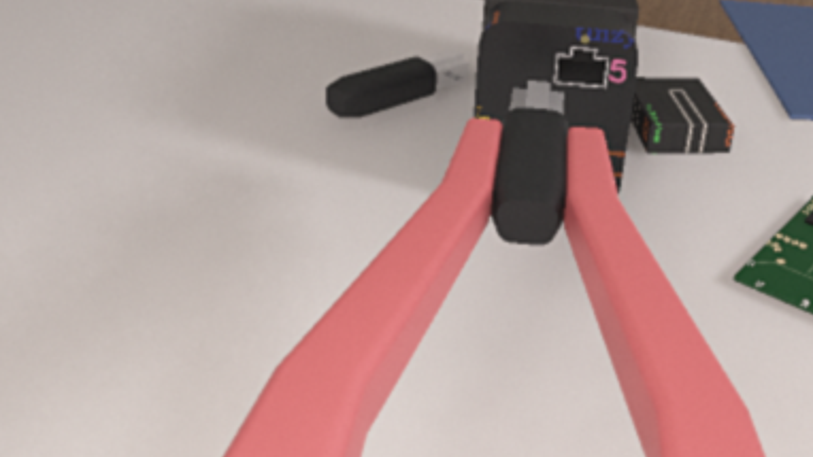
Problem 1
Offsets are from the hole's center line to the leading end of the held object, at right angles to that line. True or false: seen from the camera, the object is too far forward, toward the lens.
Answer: False
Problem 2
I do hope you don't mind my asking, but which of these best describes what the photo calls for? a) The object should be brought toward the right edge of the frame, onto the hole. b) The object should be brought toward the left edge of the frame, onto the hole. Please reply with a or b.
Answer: a
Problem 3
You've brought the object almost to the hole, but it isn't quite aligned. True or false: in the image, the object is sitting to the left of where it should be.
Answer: True
